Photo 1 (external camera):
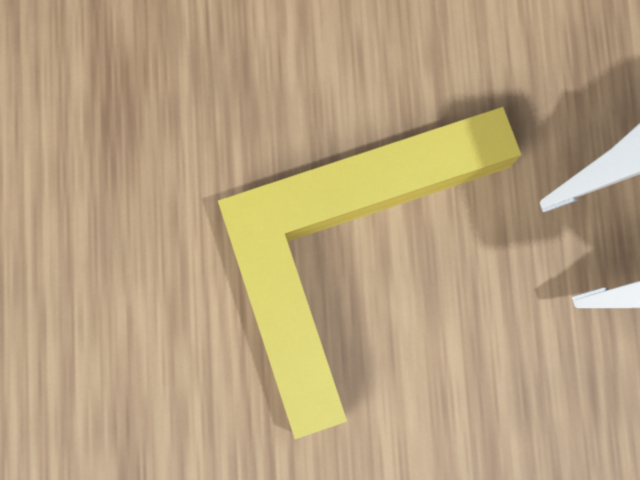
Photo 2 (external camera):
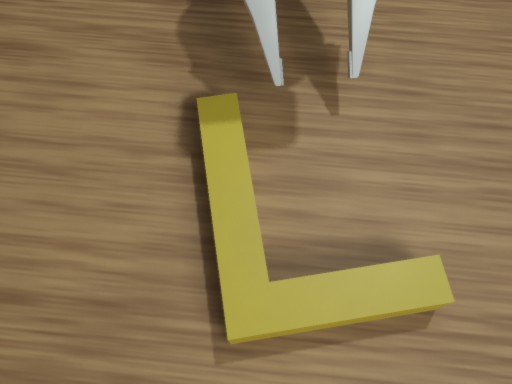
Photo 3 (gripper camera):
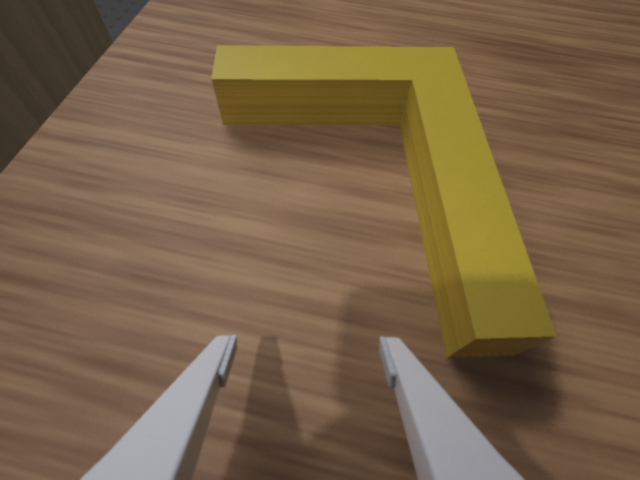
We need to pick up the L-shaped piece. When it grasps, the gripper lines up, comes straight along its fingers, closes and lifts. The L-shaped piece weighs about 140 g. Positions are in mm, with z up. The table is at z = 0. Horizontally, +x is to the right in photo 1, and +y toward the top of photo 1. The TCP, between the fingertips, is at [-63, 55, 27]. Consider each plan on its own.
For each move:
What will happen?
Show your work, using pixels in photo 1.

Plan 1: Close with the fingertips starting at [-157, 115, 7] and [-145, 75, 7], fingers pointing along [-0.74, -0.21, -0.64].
Open fingertips: [352, 140] and [376, 218]
Their height above the table: 7 mm
Way in: clear.
The fingers overlap it by 34 mm from their tips.
Width at the pads: 25 mm
Once gripped, the pads press on it head-on.
Weight: about 140 g
Center of mass: [338, 241]
The pads can hold that.
Answer: It's held firmly, and lifts cleanly.

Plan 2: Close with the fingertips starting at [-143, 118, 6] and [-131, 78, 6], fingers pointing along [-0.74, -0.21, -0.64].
Open fingertips: [380, 134] and [405, 212]
Their height above the table: 6 mm
Way in: clear.
The fingers overlap it by 34 mm from their tips.
Width at the pads: 25 mm
Once gripped, the pads press on it head-on.
Weight: about 140 g
Center of mass: [338, 241]
The pads can hold that.
Answer: It's held firmly, and lifts cleanly.
